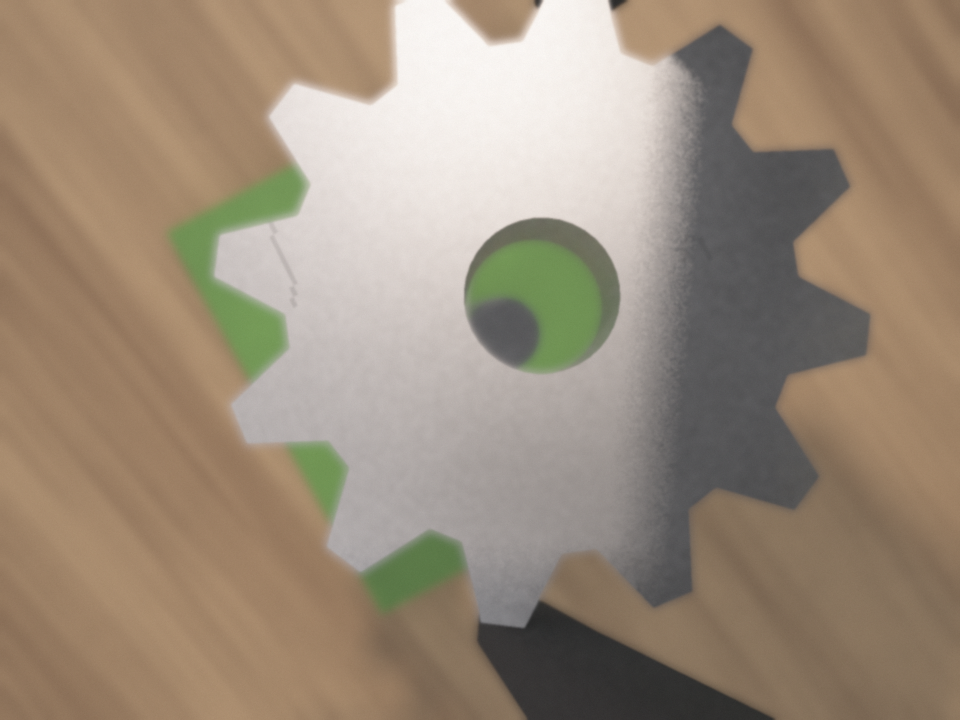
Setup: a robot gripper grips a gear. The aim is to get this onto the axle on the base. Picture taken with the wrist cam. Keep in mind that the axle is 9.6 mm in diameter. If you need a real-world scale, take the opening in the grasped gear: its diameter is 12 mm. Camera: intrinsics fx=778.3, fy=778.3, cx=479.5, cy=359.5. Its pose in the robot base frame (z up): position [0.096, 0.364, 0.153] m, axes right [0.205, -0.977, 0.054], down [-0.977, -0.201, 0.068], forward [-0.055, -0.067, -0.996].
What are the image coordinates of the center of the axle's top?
[503, 334]
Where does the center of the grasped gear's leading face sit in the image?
[533, 307]
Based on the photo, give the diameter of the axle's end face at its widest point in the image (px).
75 px
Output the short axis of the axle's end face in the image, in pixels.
74 px
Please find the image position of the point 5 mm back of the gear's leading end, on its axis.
[537, 301]
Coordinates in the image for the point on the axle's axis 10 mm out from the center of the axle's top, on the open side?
[510, 337]
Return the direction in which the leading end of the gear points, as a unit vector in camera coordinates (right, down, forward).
[0.00, 0.03, 1.00]
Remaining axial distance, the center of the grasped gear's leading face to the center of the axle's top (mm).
Unclear when looking along the axis: roughly 23 to 34 mm. A side view would settle it.
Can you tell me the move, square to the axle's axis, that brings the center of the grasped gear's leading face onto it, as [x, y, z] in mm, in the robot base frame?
[-3.3, -0.6, 0.0]
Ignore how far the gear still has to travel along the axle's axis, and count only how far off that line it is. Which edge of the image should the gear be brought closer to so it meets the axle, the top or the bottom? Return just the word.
bottom
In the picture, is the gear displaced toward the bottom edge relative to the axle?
No
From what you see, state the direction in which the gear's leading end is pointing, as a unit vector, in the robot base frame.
[-0.09, -0.07, -0.99]
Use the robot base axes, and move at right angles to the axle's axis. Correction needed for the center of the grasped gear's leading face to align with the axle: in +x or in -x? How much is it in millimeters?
-x, 3 mm
